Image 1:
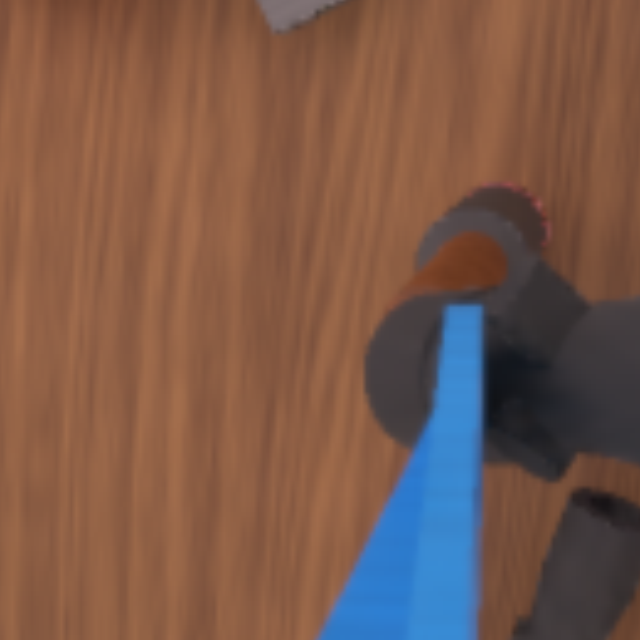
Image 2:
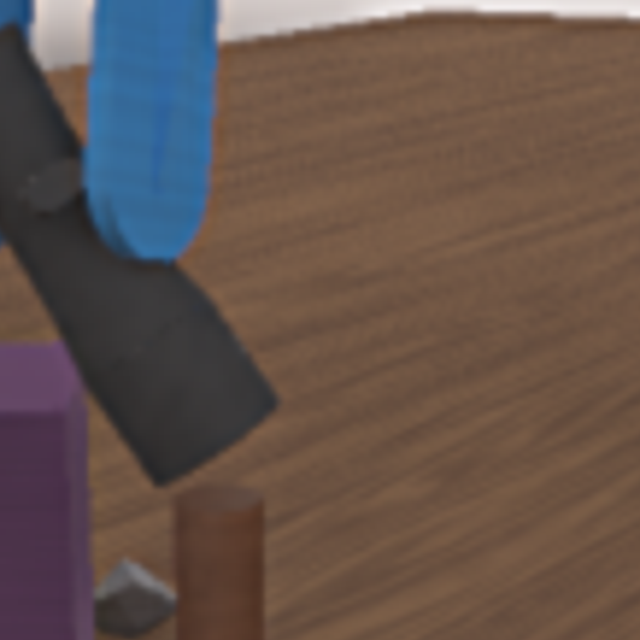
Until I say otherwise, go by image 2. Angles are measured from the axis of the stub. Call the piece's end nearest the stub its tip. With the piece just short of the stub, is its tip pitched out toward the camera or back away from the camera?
Out toward the camera
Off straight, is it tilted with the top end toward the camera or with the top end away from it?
Top away
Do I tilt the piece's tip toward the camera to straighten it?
No.
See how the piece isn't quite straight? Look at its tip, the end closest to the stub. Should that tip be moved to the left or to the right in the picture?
Left
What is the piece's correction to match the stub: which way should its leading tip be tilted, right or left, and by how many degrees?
Left, 33 degrees
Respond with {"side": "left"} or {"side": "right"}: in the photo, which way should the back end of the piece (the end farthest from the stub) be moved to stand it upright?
{"side": "right"}
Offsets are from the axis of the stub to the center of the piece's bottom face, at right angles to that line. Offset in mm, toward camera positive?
-4.7 mm
